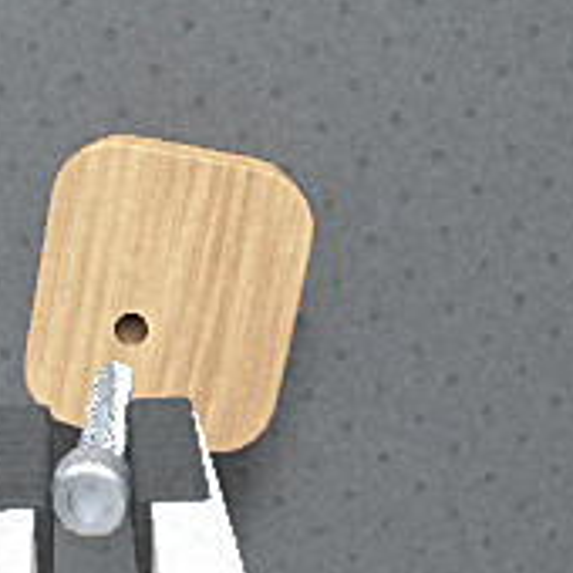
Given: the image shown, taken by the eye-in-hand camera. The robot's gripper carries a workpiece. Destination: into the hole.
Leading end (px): (116, 380)
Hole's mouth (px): (131, 329)
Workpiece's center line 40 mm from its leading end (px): (90, 496)
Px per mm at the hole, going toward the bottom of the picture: 5.3

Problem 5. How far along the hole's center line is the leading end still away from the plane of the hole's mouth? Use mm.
Hard to tell from nearly end-on: roughly 21 to 40 mm. A look from the side would help.
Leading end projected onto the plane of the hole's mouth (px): (131, 329)

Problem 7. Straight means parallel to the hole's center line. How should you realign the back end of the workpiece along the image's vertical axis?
Tilt it up

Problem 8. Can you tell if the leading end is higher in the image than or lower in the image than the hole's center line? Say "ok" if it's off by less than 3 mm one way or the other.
ok
